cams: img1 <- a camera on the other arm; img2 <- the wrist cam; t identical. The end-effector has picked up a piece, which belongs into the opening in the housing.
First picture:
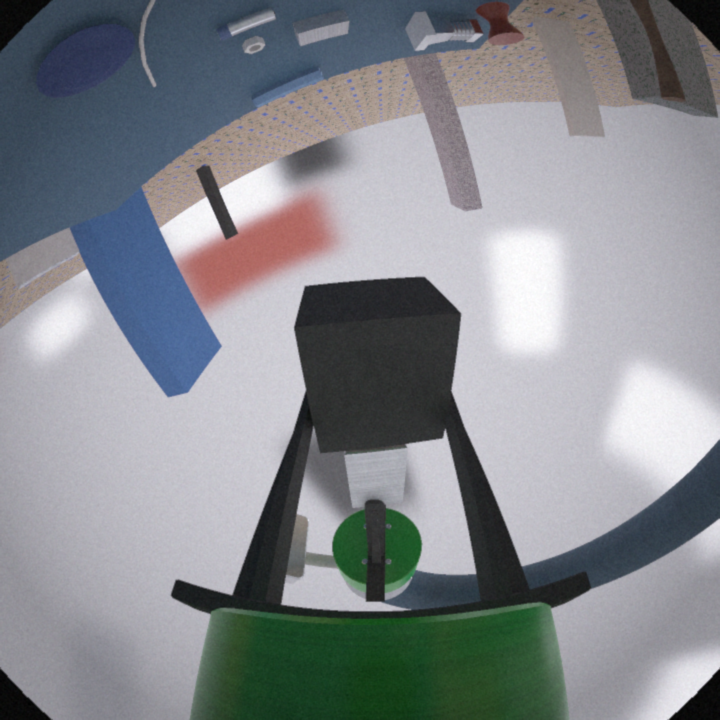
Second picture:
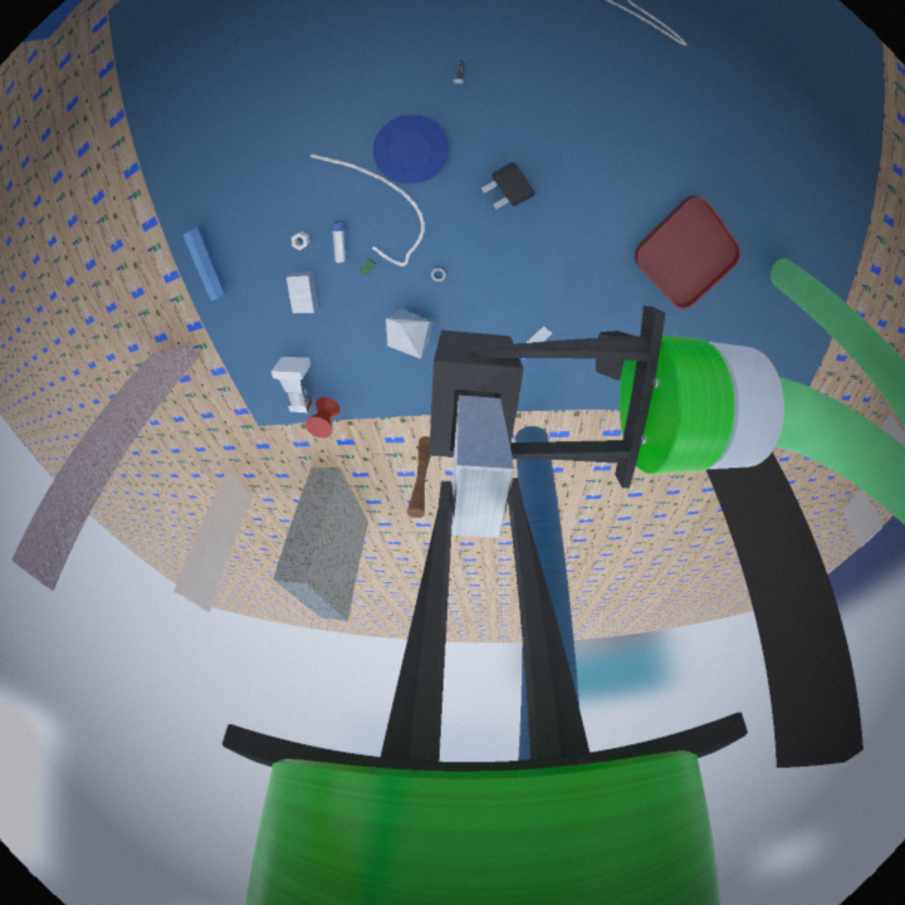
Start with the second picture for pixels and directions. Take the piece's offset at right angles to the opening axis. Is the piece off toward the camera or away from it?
toward

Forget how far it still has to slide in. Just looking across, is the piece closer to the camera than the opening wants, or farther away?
closer

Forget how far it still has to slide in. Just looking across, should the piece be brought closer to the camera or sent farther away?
farther away

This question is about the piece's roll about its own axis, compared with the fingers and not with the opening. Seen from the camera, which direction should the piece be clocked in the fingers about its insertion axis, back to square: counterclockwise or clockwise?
counterclockwise

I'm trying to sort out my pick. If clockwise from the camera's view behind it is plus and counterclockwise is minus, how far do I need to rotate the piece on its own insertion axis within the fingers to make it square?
-8°
